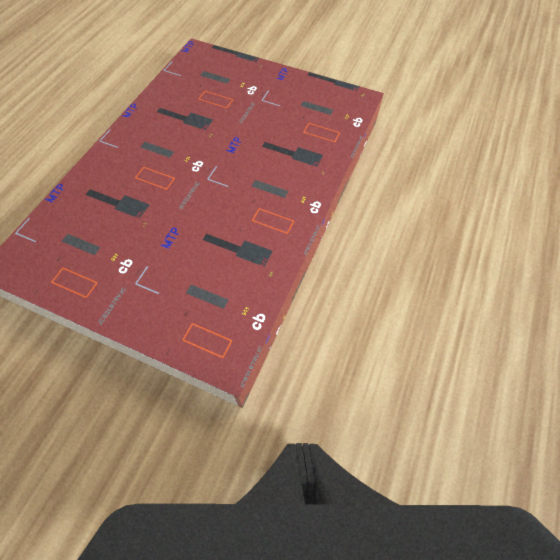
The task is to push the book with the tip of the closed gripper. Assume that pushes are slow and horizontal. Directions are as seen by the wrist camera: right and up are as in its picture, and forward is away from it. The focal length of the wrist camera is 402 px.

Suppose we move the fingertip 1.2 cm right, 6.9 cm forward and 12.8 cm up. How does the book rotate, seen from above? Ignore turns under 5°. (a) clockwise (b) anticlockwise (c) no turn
b
